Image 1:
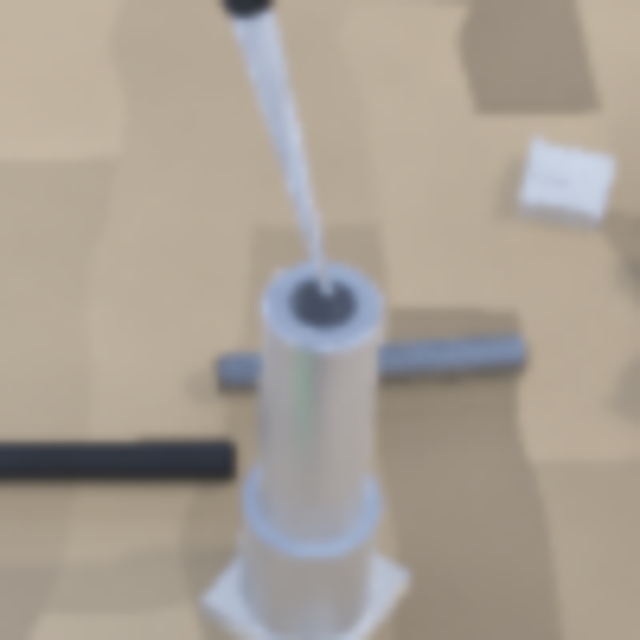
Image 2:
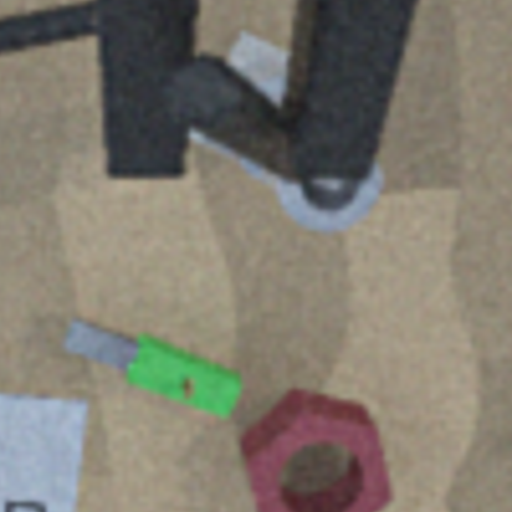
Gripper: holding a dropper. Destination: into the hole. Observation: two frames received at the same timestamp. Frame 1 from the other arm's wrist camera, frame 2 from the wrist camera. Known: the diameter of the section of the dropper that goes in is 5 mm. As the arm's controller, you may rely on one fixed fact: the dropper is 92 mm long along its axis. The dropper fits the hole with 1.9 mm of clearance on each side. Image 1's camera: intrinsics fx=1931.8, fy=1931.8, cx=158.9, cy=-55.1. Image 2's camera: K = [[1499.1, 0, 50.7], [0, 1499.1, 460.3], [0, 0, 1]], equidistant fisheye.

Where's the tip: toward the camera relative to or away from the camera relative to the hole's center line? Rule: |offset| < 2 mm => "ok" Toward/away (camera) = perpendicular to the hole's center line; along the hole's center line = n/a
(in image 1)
ok
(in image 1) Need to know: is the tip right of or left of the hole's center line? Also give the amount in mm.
Right, 1 mm
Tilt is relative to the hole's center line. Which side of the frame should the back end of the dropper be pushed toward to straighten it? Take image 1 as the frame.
Right
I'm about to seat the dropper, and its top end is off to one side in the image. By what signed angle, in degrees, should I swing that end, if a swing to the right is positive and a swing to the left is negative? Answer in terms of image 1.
17°
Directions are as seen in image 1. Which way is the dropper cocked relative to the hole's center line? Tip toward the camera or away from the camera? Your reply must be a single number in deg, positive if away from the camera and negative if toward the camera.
-19
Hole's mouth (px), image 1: (322, 303)
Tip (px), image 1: (327, 292)
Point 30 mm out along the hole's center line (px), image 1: (332, 125)
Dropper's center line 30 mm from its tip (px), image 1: (268, 73)
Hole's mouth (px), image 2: (330, 182)
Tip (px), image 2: (336, 184)
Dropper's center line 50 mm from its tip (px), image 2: (280, 145)
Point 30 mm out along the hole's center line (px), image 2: (374, 235)
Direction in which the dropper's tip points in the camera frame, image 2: [0.31, -0.09, 0.95]
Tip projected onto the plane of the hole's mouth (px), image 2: (334, 181)
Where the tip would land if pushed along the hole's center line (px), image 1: (327, 302)
